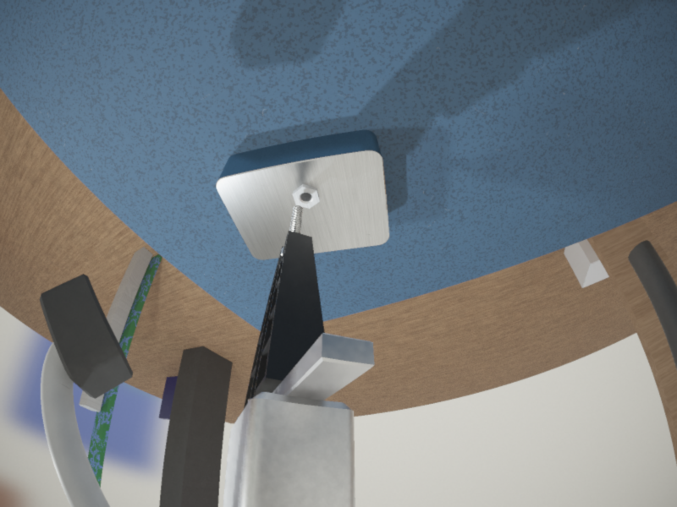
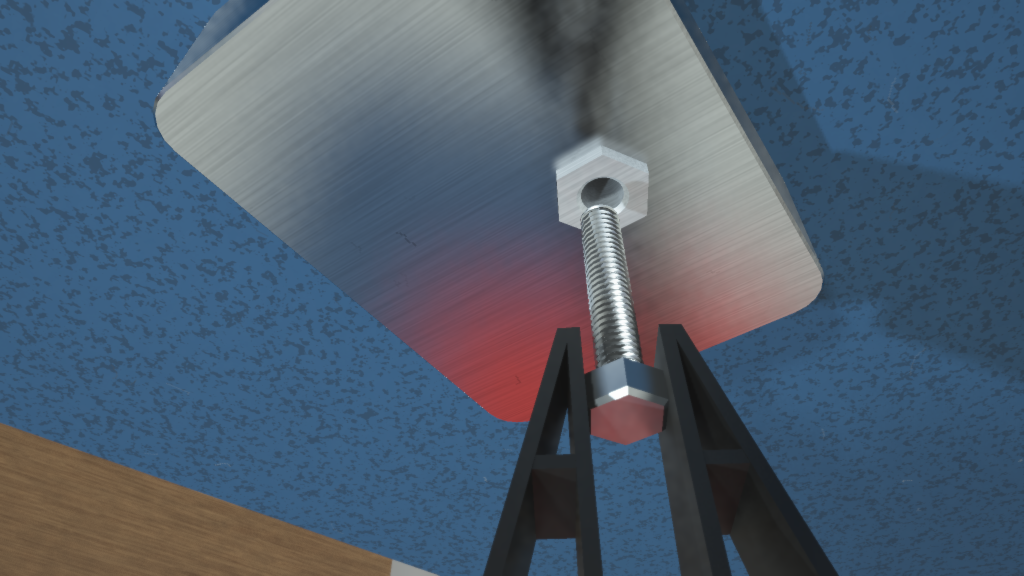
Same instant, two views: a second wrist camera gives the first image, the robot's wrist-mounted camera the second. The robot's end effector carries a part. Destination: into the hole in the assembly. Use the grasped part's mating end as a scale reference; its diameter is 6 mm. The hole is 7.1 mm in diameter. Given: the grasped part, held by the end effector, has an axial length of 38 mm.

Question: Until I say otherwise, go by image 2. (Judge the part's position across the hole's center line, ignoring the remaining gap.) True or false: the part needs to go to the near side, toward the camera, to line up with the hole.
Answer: False
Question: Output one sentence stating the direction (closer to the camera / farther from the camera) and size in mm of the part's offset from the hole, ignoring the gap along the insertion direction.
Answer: The part is 4 mm closer to the camera.
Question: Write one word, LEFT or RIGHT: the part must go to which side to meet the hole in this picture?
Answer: RIGHT
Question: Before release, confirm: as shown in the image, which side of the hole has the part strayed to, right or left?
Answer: Left
